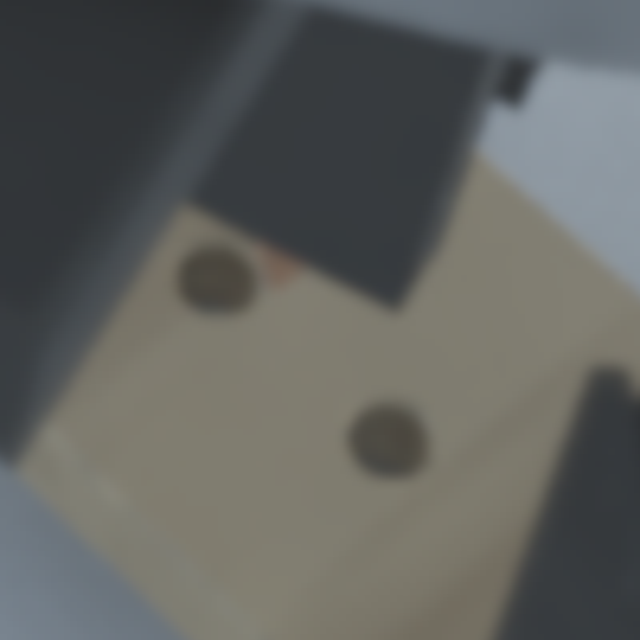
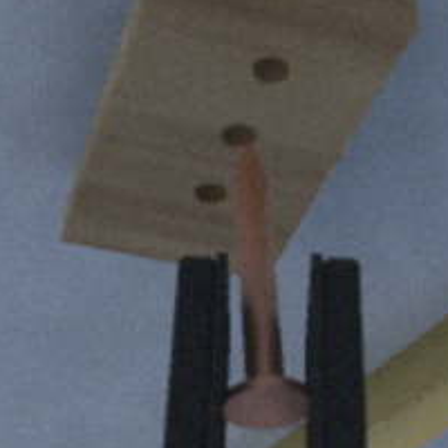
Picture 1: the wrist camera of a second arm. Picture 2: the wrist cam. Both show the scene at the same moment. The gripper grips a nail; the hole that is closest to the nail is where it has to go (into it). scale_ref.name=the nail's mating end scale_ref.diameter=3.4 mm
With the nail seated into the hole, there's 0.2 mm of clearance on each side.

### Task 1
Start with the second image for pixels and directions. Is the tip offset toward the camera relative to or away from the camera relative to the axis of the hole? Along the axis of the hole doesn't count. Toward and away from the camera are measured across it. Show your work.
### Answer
The second image: tip at (248, 144), hole at (239, 138)
The first image: tip at (274, 286), hole at (218, 277)
Let g be the gap along the axis, d the offset away from the second image's camera, and s the offset to the right in the second image
s ≈ 0.9 mm
In the second image it looks 0.6 mm out along the axis: 0.76 g + 0.65 d = 0.6
In the first image it looks 2.4 mm across the axis (right is positive): -0.96 d - 0.26 s = 2.4
Solving: g = 3.1 mm, d = -2.7 mm
Answer: Toward
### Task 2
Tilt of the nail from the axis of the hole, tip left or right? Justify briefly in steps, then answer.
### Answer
Tip at (248, 144)
20 mm back along its center line: (260, 312)
If it were straight, that would be at (241, 316)
The difference has a component of 18.5 px right
At about 11.26 px/mm, that's 18.5 / 11.26 = 1.6 mm
Its back end leans asin(1.6 / 20) = 5° that way, so its tip points left
Answer: Left
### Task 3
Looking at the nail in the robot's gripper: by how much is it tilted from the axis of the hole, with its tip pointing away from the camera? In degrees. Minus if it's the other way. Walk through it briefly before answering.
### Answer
If it were straight, the nail would be seen about 50° from end-on
It's seen about 49° from end-on
Its back end leans 50 - 49 = 1° toward the camera, so its tip points away from the camera
Answer: 1
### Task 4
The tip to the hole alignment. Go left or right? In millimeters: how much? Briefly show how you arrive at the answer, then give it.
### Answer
Tip at (248, 144), hole at (239, 138)
Gap along the axis ≈ 3.2 mm
Pushed straight in, it lands at (249, 120)
Its miss has a component of 8.8 px right
Scale that way ≈ 9.72 px/mm
Offset = 8.8 / 9.72 = 0.9 mm
Answer: Left, 0.9 mm
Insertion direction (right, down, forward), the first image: [-0.05, 0.58, 0.81]
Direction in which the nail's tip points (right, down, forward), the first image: [-0.03, 0.51, 0.86]
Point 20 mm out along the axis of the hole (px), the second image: (232, 302)
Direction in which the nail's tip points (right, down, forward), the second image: [-0.10, -0.74, 0.66]
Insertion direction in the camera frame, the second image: [-0.02, -0.76, 0.65]
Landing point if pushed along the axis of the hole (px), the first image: (263, 323)
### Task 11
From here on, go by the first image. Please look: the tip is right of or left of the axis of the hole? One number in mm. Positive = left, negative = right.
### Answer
-2.4
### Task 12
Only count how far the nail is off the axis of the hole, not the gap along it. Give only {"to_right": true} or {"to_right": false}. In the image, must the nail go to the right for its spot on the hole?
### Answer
{"to_right": false}
